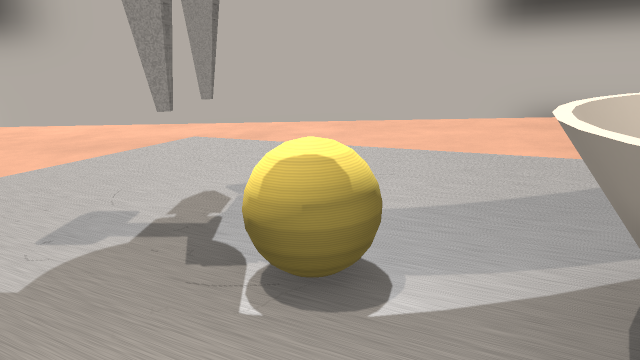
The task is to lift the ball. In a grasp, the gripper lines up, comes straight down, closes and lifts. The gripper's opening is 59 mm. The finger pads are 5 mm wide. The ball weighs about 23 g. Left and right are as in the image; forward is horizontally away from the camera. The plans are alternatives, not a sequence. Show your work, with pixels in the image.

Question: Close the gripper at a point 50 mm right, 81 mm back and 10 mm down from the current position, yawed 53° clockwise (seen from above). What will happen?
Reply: Open fingertips: [191, 168] and [360, 141]
Their height above the table: 36 mm
Way in: clear.
The fingers overlap it by 4 mm from their tips.
They meet a corner or a slope.
That's too steep for friction to hold.
Answer: It slips out of the fingers as they lift.

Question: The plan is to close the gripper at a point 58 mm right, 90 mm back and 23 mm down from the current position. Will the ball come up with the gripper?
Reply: Open fingertips: [303, 239] and [316, 178]
Their height above the table: 23 mm
Way in: clear.
The fingers overlap it by 19 mm from their tips.
Width at the pads: 41 mm
Once gripped, the pads press on it about 10° from head-on.
Weight: about 23 g
Center of mass: [312, 206], 1 mm horizontally from the middle of where it's gripped
The pads can hold that.
Answer: Yes
